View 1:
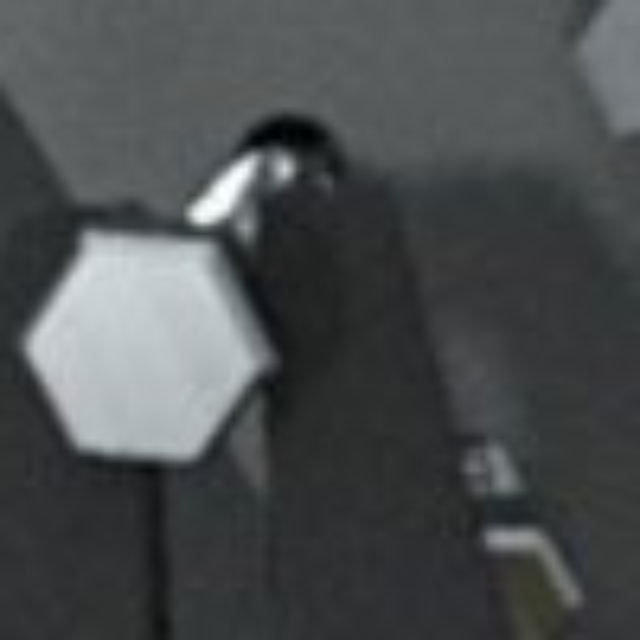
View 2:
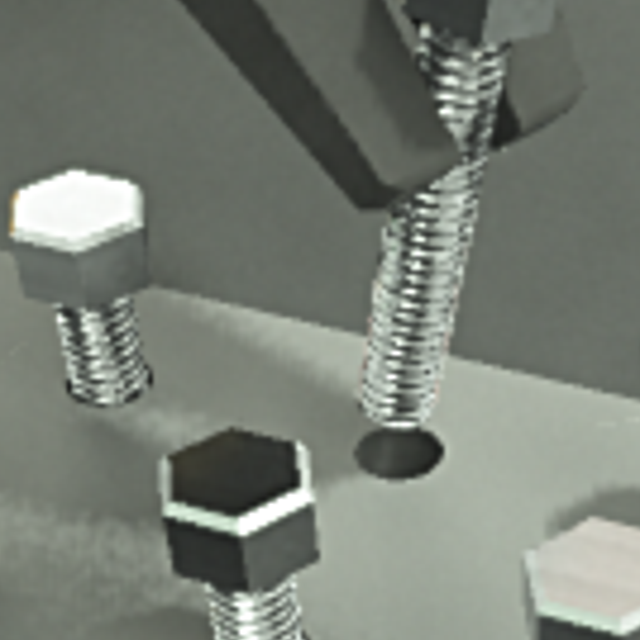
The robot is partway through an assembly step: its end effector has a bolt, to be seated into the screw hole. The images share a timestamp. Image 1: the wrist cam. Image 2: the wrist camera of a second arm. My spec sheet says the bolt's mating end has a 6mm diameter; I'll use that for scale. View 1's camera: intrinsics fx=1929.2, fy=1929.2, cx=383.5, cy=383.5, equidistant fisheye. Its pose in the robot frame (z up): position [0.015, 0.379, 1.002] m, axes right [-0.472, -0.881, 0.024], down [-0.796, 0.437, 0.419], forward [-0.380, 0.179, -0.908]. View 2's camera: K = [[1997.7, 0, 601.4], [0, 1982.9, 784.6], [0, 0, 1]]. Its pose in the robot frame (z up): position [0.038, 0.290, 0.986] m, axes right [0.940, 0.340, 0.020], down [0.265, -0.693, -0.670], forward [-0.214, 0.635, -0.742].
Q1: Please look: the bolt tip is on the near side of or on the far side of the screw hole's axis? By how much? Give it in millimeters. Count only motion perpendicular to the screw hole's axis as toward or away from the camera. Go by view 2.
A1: 0.5 mm to the far side

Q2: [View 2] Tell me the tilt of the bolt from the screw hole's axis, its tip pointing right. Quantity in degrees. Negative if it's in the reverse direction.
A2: -11

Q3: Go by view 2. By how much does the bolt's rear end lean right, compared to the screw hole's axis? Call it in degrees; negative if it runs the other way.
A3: 11
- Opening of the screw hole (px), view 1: (290, 166)
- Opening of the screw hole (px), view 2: (399, 452)
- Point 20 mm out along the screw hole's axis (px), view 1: (282, 287)
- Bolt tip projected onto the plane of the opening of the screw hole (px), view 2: (397, 448)
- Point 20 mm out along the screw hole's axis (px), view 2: (383, 224)
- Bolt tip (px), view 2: (394, 405)
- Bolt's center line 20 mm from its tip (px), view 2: (437, 181)
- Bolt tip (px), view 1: (284, 195)
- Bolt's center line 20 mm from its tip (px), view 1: (224, 261)
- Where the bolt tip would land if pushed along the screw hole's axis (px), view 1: (286, 173)
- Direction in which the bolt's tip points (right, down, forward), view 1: [0.10, -0.26, 0.96]

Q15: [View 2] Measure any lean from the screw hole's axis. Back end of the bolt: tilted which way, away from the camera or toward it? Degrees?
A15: Toward the camera, 4°

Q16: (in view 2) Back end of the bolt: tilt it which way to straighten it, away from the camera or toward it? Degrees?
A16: Away from the camera, 4°
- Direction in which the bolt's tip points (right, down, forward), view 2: [-0.22, 0.62, 0.75]
